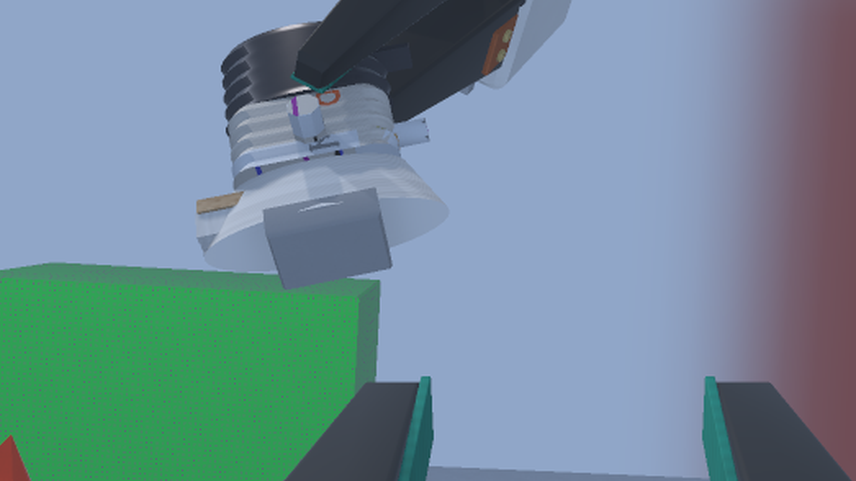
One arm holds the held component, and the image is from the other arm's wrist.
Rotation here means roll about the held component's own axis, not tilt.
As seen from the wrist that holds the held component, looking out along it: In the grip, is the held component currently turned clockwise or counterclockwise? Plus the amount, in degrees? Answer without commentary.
clockwise, 20°

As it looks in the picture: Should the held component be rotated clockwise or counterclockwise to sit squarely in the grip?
clockwise

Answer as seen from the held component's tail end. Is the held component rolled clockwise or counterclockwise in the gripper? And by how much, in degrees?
clockwise, 20°

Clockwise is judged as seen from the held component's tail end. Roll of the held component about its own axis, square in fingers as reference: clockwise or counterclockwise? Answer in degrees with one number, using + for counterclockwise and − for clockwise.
-20
